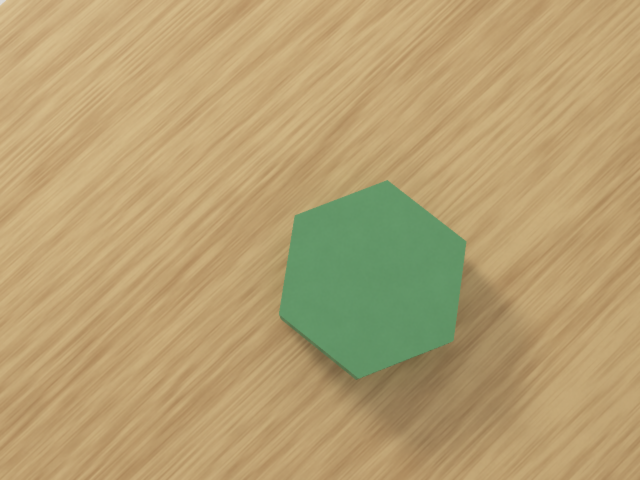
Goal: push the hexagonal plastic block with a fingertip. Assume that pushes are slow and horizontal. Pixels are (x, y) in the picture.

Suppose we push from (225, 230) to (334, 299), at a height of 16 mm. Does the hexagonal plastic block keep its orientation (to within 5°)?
No
